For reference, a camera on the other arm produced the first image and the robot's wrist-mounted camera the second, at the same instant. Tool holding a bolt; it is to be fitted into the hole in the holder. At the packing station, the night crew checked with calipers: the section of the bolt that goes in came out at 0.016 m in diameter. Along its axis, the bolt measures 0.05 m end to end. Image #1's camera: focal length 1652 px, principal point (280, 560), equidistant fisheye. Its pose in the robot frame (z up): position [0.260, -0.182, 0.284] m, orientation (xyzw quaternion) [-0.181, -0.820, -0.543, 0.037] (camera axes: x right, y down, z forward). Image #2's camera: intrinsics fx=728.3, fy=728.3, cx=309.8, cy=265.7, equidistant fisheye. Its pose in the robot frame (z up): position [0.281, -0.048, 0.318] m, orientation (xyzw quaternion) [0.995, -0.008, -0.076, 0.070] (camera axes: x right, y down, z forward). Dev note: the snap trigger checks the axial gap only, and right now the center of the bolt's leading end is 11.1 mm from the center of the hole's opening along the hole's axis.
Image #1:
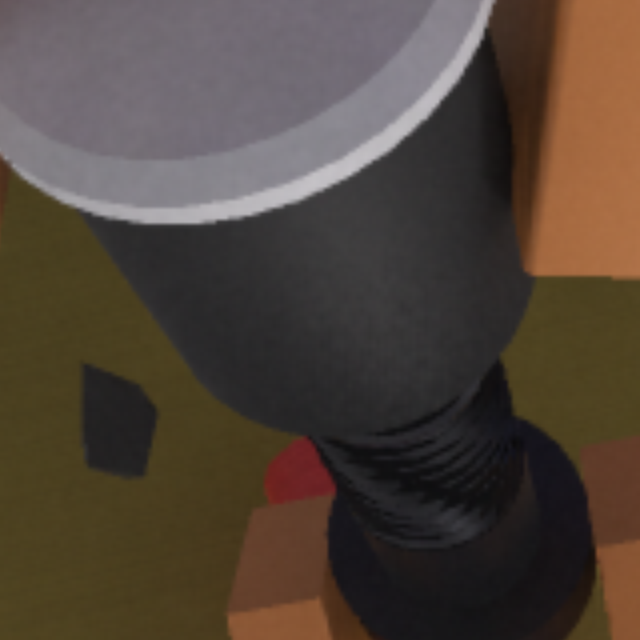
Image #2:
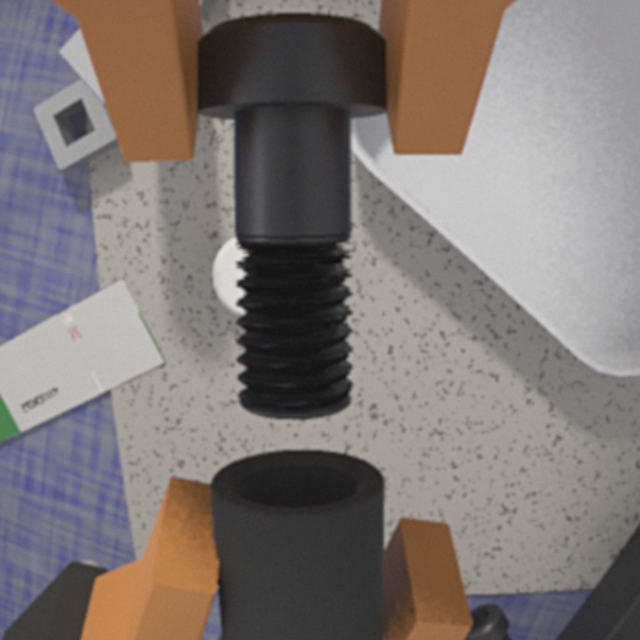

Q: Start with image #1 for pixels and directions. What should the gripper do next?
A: It's lined up and straight, so slide it straight in.
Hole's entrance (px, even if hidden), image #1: (348, 265)
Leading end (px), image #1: (382, 342)
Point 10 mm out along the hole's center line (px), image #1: (378, 332)
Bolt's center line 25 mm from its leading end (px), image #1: (435, 472)
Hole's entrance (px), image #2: (297, 478)
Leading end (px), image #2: (295, 403)
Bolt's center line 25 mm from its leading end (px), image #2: (293, 219)
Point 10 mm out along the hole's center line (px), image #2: (295, 411)
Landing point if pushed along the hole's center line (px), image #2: (297, 478)
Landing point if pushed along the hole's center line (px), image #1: (349, 268)
